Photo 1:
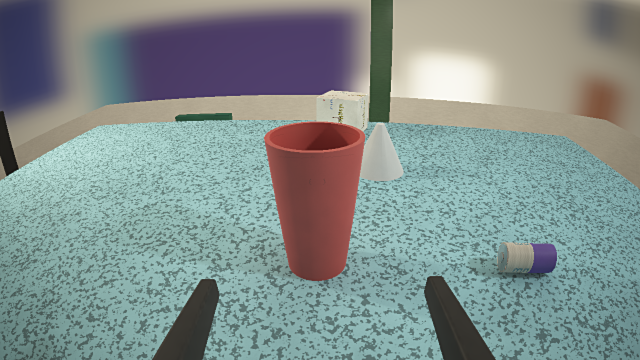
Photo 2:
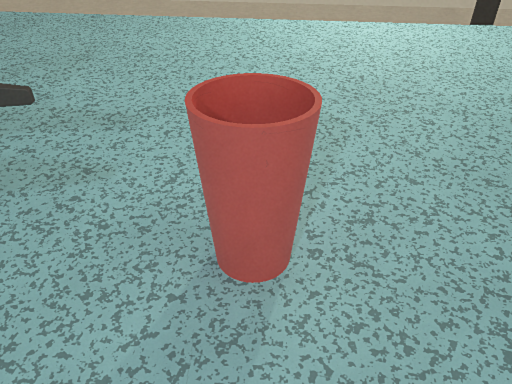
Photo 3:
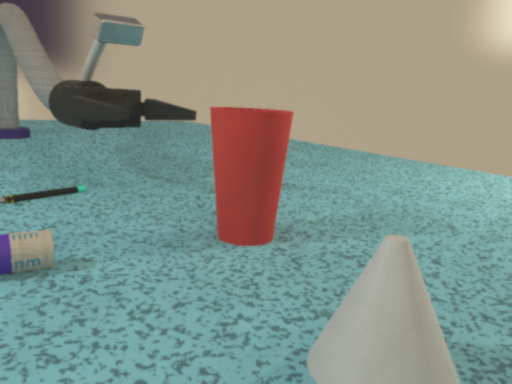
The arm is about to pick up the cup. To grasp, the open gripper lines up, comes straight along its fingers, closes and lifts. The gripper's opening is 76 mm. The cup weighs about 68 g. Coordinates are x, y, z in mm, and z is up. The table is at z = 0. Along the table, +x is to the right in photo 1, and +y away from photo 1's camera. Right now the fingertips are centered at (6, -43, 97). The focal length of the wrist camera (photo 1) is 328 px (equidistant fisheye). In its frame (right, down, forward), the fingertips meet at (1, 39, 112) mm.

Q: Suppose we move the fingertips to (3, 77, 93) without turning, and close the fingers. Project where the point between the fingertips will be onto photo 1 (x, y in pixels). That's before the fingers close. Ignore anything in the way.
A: (315, 166)

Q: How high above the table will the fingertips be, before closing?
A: 93 mm

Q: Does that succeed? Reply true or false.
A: true
